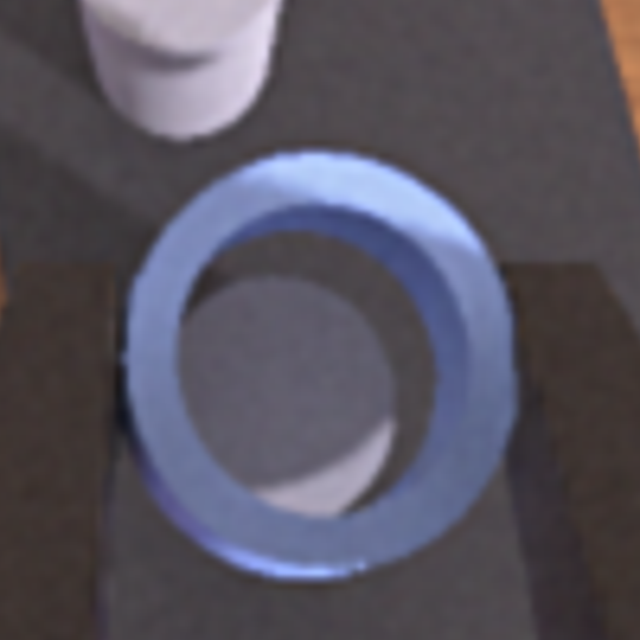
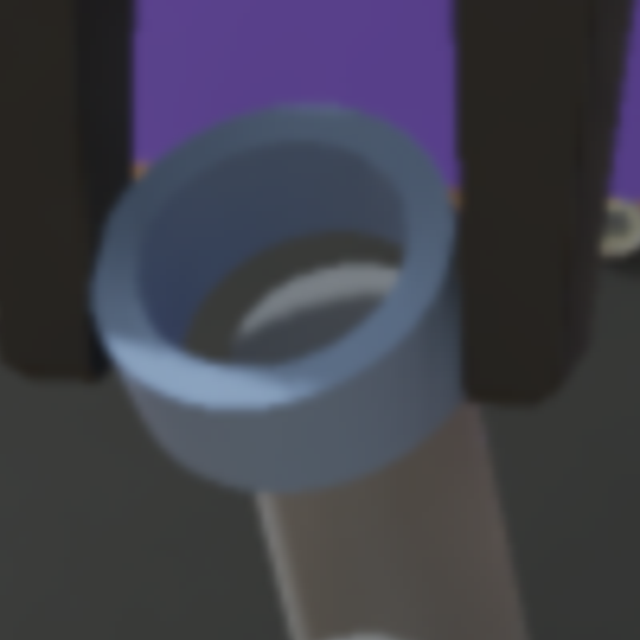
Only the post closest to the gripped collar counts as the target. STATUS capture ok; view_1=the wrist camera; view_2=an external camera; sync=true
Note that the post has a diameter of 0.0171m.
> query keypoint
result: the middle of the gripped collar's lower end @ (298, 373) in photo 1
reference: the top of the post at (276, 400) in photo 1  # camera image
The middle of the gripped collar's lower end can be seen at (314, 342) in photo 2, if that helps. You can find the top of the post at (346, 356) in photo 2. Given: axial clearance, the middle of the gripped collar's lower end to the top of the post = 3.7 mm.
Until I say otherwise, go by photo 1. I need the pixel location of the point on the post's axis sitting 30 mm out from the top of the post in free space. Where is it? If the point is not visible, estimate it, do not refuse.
(292, 392)
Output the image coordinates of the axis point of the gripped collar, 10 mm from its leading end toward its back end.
(320, 357)
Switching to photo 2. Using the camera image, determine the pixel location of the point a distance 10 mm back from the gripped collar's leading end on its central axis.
(277, 264)
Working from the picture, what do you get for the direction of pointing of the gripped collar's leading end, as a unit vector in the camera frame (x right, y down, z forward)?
[0.11, 0.59, 0.80]
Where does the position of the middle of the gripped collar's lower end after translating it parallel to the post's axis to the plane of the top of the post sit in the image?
(321, 373)
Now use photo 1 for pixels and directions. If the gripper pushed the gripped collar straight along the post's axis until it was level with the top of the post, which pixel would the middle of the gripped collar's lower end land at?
(296, 375)
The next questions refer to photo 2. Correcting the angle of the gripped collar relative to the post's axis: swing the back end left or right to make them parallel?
Right
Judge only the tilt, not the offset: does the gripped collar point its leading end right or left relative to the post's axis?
Right
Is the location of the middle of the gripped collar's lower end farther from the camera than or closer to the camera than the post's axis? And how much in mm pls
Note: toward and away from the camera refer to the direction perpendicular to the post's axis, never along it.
1.1 mm closer
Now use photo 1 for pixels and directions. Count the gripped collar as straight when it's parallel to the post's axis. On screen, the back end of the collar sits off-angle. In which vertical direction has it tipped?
Up
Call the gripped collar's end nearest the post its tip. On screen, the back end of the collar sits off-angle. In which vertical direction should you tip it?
Down
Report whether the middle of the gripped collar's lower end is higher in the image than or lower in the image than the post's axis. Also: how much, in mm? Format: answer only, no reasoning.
1.7 mm higher
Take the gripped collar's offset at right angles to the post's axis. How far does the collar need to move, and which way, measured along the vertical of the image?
1.7 mm toward the bottom
